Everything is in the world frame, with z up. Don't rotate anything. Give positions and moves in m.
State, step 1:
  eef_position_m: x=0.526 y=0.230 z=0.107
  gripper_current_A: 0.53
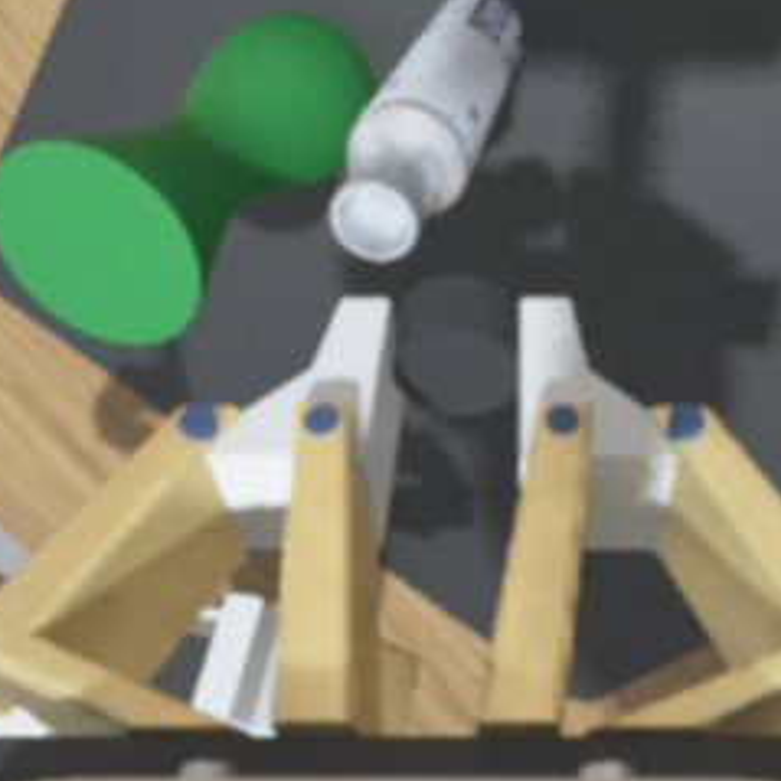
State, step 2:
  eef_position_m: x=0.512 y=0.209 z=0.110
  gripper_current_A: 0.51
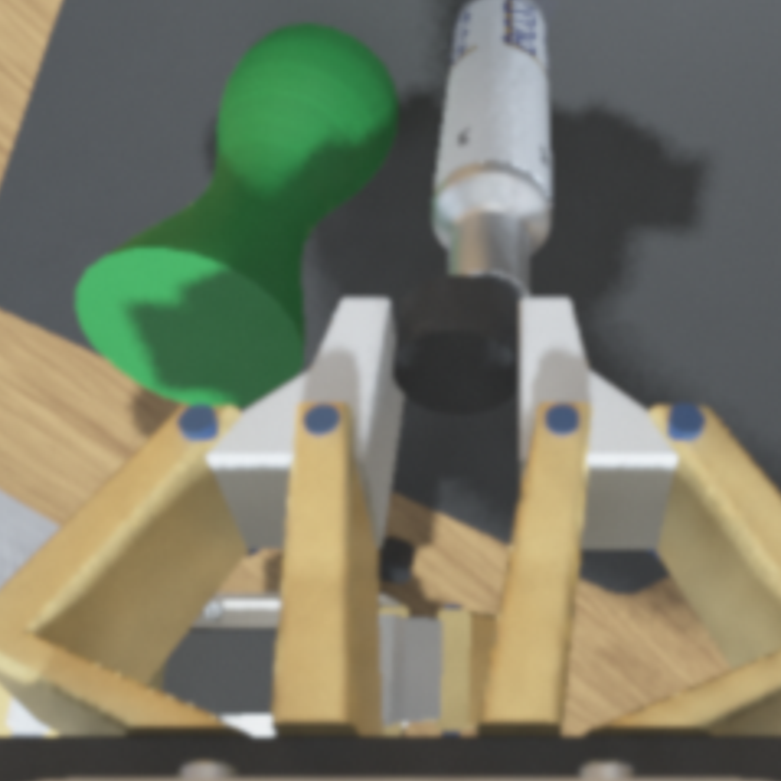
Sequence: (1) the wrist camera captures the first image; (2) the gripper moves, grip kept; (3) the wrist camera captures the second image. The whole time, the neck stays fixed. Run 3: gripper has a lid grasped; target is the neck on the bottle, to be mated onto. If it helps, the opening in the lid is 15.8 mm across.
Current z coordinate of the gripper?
0.110
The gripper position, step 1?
x=0.526 y=0.230 z=0.107
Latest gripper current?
0.51 A
